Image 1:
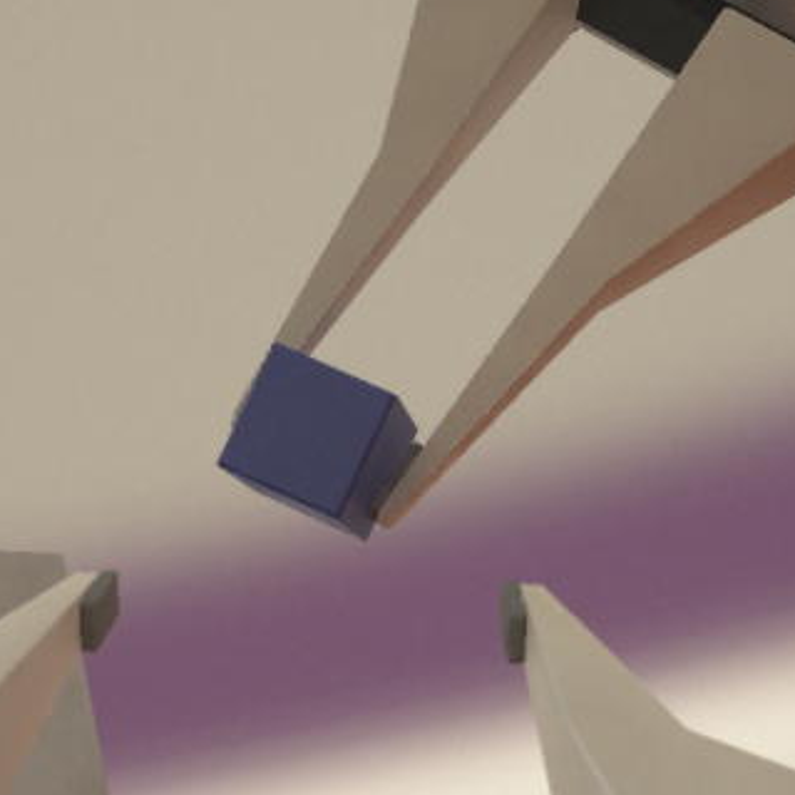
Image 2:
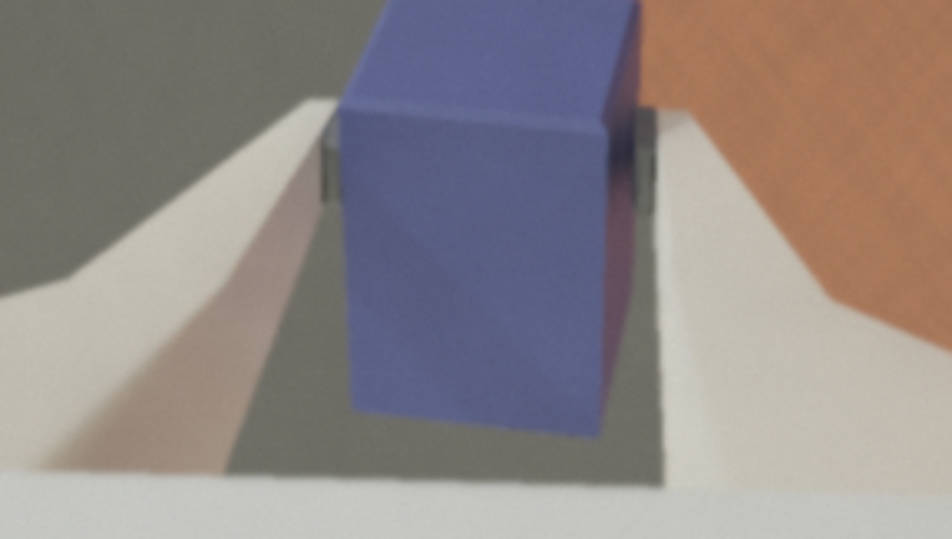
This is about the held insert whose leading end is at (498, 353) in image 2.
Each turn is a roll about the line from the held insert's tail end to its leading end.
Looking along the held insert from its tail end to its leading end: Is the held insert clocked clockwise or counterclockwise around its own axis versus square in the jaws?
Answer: Clockwise
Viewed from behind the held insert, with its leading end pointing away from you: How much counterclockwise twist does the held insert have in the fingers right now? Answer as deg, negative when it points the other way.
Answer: -7
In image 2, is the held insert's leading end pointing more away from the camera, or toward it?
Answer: Away
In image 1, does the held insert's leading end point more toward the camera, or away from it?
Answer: Toward
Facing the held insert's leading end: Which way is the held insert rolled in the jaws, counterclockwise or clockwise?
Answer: Counterclockwise
